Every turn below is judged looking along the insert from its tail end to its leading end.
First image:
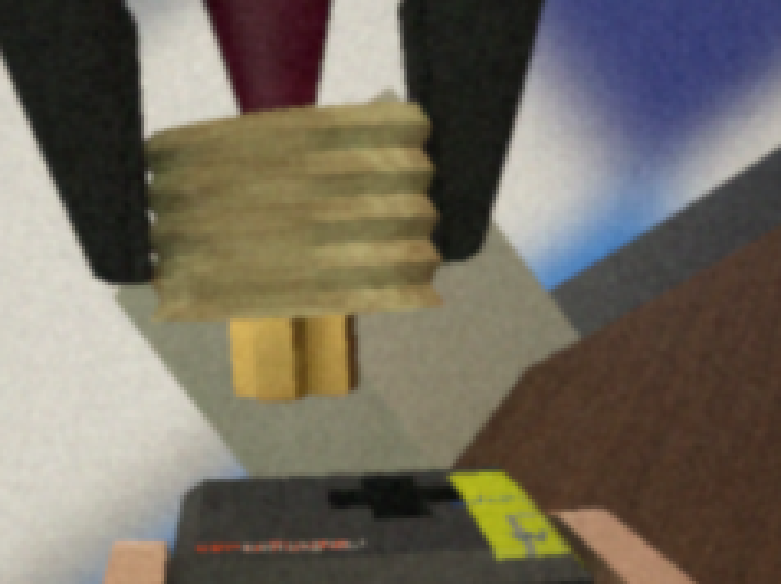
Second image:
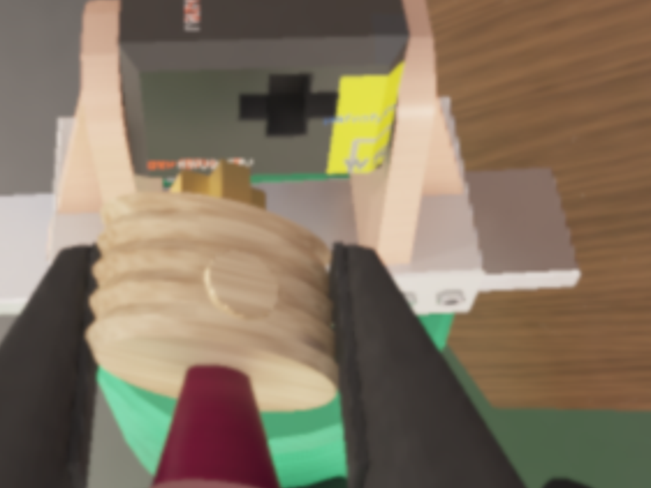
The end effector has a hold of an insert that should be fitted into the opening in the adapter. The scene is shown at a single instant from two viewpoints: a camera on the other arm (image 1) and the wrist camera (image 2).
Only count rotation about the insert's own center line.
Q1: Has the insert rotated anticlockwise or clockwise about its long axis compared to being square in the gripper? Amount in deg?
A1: Clockwise, 22 deg
